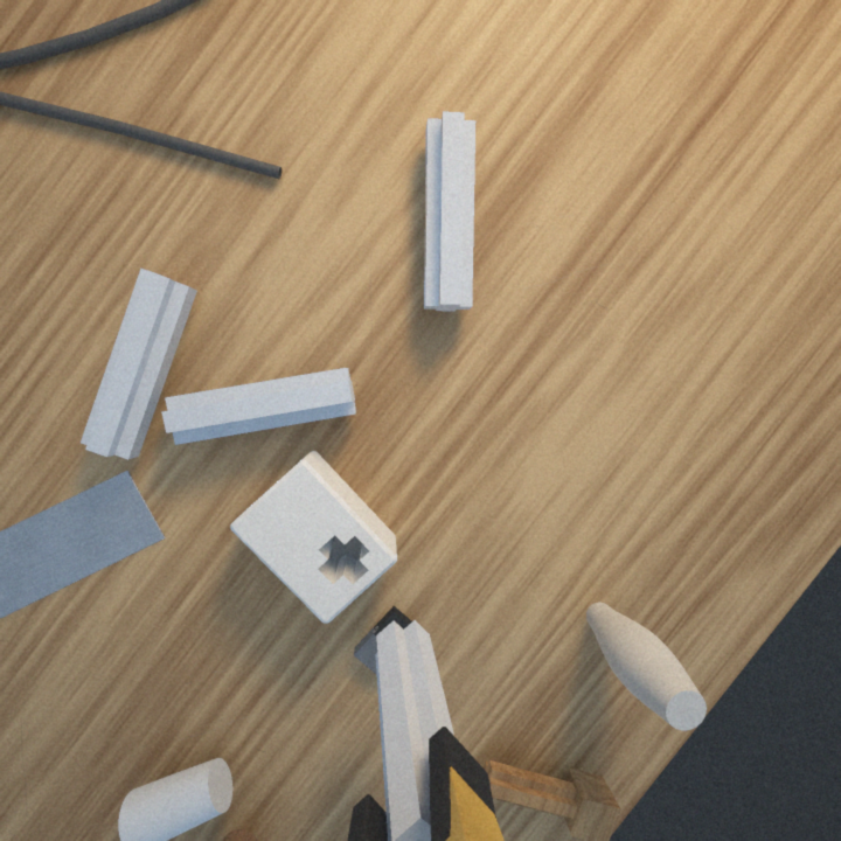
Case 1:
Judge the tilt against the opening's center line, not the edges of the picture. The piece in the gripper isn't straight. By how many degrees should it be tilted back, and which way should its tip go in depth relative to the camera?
6°, tip away from the camera
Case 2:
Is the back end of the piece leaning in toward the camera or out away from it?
away
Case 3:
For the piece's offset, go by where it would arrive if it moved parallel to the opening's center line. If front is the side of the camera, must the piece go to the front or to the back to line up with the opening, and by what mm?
To the front, 30.4 mm.
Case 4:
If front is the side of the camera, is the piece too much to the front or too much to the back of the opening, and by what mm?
Too much to the back, 30.4 mm.
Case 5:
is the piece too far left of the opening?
no
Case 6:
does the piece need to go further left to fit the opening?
yes
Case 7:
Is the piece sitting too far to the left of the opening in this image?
No
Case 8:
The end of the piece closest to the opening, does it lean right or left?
It leans left.
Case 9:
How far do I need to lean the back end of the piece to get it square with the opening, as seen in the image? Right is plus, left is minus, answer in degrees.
-4°
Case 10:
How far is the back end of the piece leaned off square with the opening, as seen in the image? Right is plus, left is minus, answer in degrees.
4°
